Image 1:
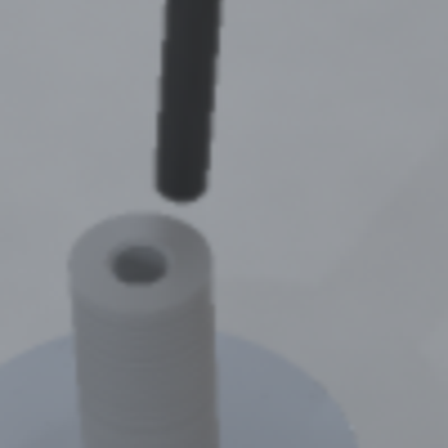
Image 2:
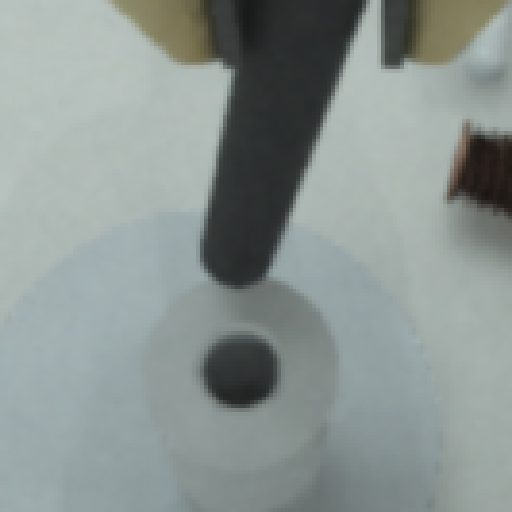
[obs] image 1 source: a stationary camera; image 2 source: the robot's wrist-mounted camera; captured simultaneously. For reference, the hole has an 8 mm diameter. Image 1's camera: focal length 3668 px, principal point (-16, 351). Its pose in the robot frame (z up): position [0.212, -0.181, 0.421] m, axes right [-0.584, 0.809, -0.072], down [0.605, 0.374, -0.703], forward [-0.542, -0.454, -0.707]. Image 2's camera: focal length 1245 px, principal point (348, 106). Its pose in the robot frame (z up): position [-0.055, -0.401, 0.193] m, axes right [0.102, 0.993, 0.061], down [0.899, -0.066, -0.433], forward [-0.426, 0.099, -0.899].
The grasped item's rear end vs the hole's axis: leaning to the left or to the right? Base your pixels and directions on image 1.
Right
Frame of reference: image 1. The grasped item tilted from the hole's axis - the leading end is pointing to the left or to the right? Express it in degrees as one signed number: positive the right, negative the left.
-5
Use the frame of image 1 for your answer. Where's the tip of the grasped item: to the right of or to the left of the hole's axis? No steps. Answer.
Right
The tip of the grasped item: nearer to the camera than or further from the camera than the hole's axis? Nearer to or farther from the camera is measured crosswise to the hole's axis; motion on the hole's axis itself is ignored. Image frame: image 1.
Further
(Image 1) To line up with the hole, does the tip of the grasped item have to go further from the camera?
No
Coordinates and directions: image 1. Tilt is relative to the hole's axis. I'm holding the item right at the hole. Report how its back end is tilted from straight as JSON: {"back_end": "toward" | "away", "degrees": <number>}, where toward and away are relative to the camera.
{"back_end": "toward", "degrees": 4}
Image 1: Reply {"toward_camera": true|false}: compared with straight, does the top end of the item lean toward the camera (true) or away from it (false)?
{"toward_camera": true}
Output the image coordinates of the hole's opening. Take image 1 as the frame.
(140, 261)
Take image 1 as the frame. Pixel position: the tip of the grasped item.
(180, 183)
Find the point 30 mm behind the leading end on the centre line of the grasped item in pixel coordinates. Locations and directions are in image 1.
(191, 29)
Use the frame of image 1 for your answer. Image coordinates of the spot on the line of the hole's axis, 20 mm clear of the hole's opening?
(133, 155)
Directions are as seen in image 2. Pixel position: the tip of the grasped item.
(237, 251)
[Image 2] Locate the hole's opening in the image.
(241, 368)
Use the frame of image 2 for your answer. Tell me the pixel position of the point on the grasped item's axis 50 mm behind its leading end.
(304, 4)
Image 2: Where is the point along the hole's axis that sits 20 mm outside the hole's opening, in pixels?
(237, 312)
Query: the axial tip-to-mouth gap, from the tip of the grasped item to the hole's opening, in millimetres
7.0 mm
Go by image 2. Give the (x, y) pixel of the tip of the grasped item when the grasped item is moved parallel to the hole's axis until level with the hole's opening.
(238, 273)
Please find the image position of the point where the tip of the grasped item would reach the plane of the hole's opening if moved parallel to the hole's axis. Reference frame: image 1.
(182, 220)
